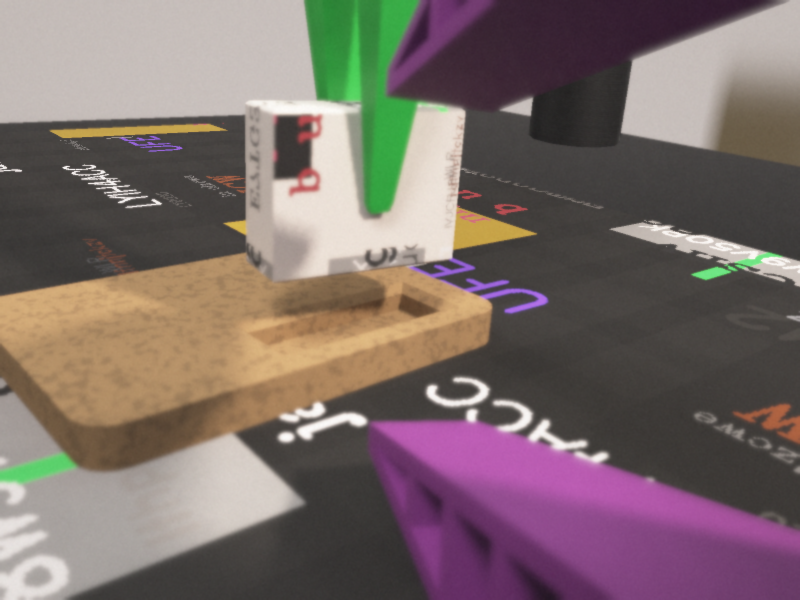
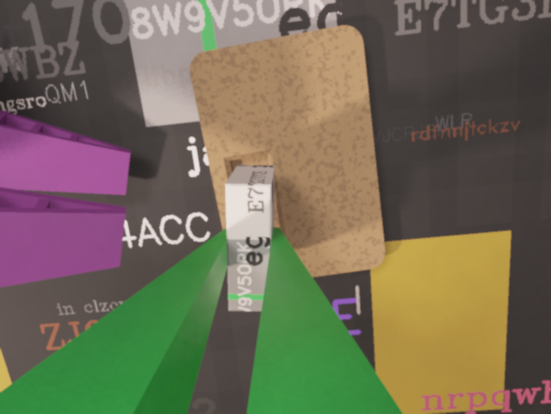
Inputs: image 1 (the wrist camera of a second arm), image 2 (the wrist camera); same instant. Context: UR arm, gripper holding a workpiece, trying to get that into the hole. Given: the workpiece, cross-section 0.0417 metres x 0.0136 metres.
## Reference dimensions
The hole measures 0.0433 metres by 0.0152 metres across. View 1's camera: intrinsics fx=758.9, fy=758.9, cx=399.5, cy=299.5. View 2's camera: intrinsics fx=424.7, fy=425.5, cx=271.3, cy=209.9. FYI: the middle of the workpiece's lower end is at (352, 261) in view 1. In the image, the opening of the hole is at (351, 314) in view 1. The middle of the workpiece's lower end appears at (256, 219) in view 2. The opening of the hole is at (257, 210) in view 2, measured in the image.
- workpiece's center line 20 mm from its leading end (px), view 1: (356, 167)
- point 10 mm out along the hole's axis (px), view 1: (353, 270)
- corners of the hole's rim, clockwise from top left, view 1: (245, 324), (402, 285), (446, 305), (287, 350)
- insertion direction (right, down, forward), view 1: [-0.06, 0.93, 0.36]
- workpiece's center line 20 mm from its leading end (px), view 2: (252, 237)
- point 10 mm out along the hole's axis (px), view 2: (255, 218)
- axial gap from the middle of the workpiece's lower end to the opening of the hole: 12 mm
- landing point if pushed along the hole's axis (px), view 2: (258, 210)
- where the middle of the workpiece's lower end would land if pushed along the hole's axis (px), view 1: (350, 313)

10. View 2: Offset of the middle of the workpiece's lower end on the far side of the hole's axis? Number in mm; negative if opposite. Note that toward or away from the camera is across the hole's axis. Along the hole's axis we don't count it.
0

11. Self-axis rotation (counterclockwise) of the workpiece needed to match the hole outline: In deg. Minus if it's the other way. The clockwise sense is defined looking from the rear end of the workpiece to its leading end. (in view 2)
10

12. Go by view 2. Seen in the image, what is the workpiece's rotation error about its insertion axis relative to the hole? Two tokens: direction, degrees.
clockwise 10
